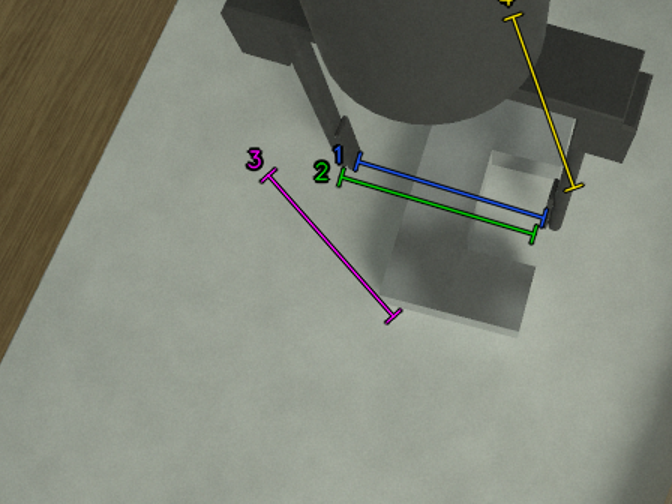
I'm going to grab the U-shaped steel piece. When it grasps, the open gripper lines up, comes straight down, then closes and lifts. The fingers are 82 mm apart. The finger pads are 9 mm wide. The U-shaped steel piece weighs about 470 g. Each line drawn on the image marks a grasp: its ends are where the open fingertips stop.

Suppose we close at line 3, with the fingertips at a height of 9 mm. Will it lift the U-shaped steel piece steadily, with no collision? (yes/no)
no
